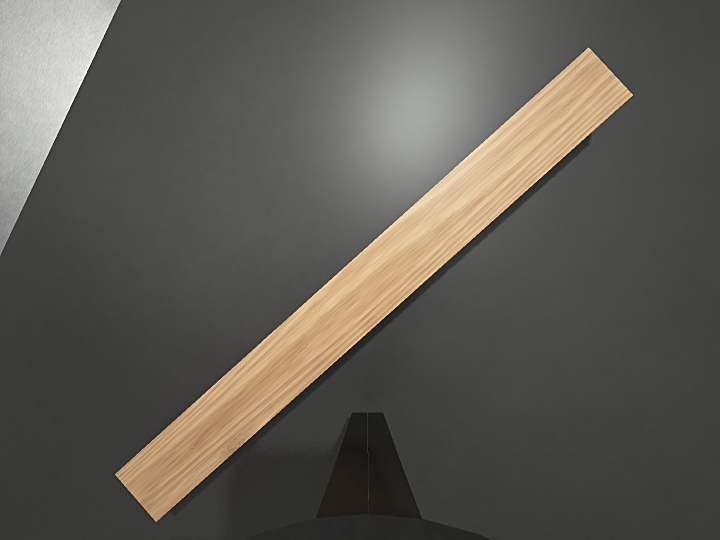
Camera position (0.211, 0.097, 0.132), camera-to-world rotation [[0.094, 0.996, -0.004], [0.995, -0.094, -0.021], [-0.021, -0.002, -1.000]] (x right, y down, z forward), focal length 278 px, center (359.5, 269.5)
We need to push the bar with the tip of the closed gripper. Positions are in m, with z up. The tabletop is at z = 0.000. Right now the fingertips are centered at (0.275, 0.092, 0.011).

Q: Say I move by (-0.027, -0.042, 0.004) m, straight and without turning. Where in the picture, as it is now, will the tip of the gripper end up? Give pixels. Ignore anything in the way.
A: (262, 369)

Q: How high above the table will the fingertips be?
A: 0.015 m

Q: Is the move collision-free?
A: No
